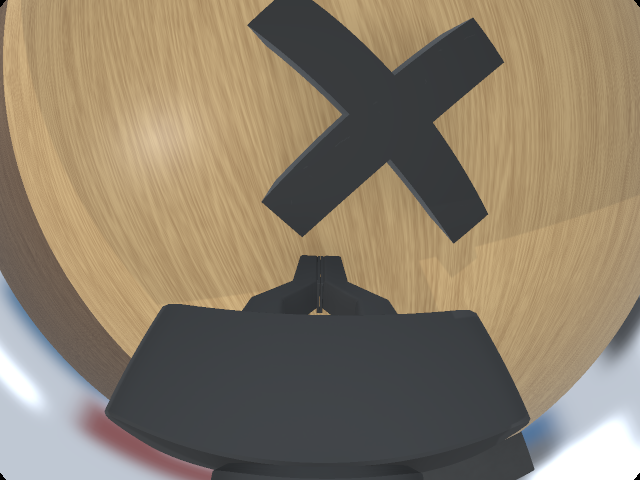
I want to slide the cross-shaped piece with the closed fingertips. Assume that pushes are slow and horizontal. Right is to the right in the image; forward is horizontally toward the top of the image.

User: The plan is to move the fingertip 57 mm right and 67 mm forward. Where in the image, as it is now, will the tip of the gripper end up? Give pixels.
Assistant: (442, 151)

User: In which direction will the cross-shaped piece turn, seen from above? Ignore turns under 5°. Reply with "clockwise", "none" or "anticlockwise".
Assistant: anticlockwise
